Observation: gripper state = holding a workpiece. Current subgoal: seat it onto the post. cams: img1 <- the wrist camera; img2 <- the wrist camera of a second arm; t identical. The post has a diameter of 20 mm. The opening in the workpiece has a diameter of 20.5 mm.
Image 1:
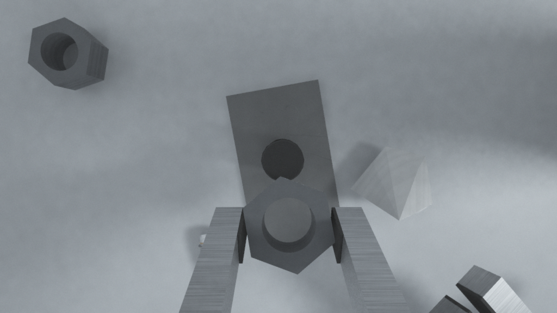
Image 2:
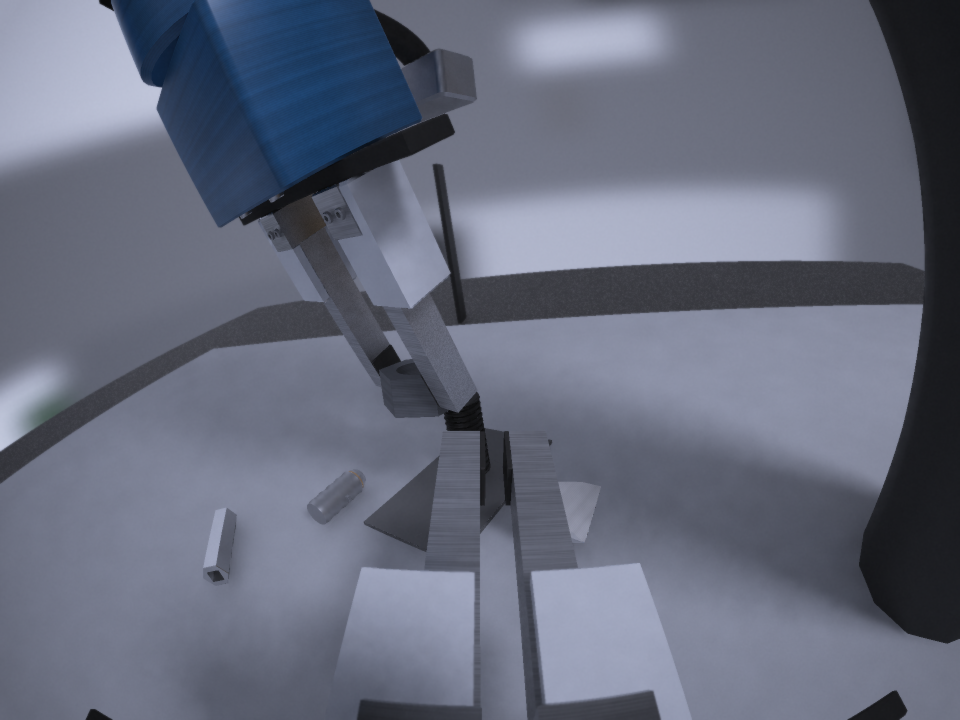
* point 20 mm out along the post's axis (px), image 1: (283, 165)
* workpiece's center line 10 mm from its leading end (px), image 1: (288, 222)
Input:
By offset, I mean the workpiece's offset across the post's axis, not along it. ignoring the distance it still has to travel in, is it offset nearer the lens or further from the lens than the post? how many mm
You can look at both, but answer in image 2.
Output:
nearer the lens, 17 mm
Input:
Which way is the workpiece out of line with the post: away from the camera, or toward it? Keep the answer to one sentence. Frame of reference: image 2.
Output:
It is out of line toward the camera.
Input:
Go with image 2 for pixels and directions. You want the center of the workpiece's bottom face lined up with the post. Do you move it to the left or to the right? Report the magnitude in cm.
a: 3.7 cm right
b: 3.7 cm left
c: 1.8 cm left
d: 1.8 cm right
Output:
d
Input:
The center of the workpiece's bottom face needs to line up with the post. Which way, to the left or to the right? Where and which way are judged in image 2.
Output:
right
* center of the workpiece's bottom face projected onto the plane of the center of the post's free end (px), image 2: (426, 419)
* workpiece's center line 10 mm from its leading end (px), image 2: (420, 382)
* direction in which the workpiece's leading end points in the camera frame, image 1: [0.01, 0.06, 1.00]
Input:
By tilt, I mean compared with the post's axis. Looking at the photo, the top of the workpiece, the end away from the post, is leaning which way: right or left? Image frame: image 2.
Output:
right
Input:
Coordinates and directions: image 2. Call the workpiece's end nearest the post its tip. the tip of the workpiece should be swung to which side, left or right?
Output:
right
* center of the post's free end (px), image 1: (282, 161)
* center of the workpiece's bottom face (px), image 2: (423, 403)
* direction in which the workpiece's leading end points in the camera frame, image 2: [0.07, 0.96, 0.26]
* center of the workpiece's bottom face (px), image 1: (287, 218)
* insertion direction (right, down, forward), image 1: [0.00, -0.06, 1.00]
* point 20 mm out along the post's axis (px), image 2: (453, 359)
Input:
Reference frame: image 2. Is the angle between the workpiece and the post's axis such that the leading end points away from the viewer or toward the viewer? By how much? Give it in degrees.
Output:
5 deg toward
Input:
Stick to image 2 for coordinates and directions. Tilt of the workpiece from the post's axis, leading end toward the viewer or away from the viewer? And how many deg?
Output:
5 deg toward
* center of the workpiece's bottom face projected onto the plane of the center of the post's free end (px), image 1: (287, 213)
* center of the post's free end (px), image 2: (459, 396)
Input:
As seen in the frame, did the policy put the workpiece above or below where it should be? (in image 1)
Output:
Below
